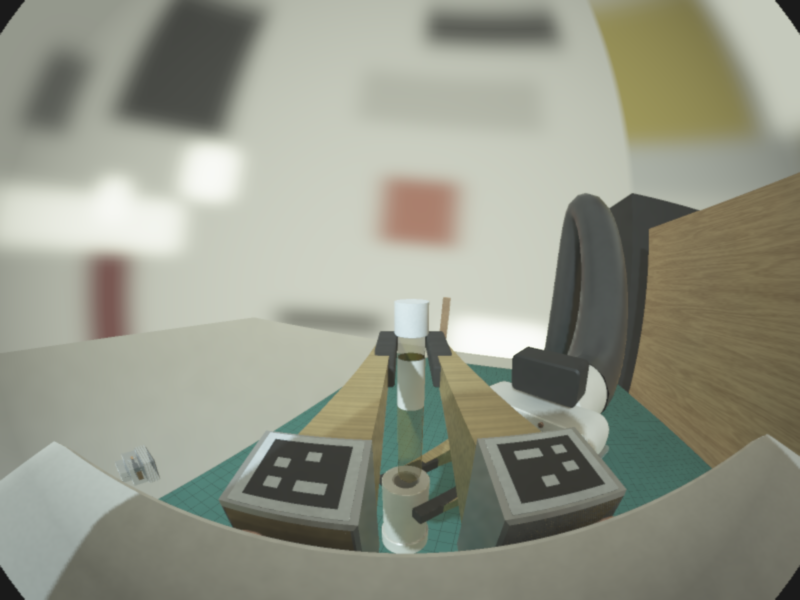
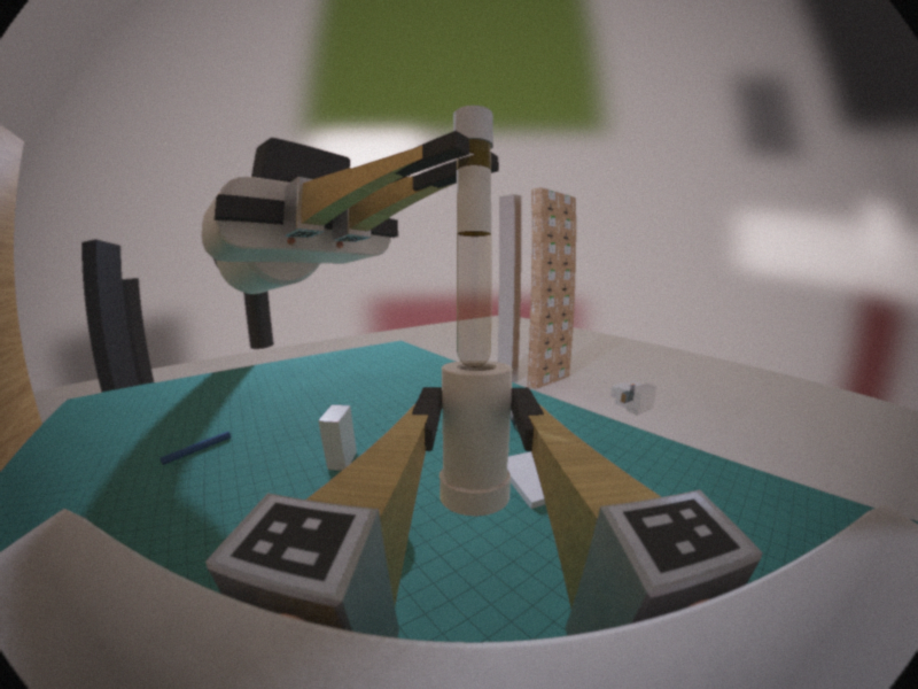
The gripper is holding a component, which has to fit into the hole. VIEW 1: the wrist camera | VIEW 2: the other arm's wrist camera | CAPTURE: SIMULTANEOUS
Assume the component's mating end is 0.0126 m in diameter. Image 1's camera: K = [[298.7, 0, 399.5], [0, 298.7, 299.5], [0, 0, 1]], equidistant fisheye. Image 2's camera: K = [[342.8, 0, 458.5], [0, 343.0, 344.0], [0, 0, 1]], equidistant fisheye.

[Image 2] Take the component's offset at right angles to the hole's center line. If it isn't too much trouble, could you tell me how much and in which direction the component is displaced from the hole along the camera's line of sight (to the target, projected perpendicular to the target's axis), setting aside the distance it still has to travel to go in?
1.5 mm toward the camera
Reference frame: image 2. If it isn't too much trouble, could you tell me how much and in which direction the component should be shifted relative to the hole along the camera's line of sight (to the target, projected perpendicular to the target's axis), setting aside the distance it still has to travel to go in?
1.5 mm away from the camera
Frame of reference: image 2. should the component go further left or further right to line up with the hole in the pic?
further right
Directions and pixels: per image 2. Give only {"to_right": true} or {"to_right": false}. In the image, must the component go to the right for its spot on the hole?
{"to_right": true}
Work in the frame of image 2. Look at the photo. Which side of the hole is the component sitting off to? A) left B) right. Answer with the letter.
A
